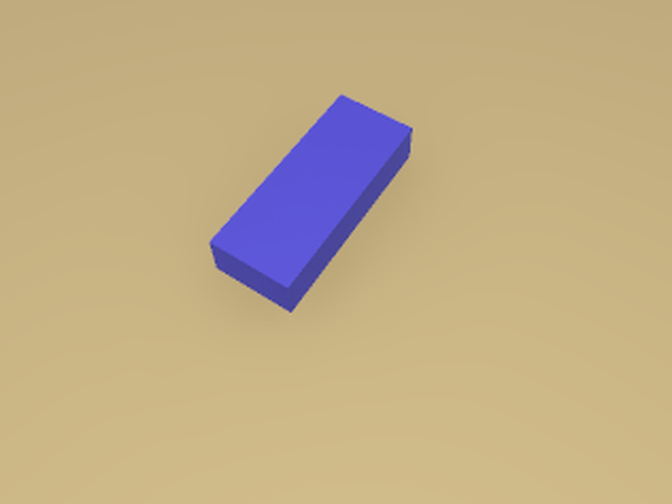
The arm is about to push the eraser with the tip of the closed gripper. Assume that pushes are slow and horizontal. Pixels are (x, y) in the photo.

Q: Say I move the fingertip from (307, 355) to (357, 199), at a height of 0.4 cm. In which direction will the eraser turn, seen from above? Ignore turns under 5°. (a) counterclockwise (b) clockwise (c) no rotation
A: c
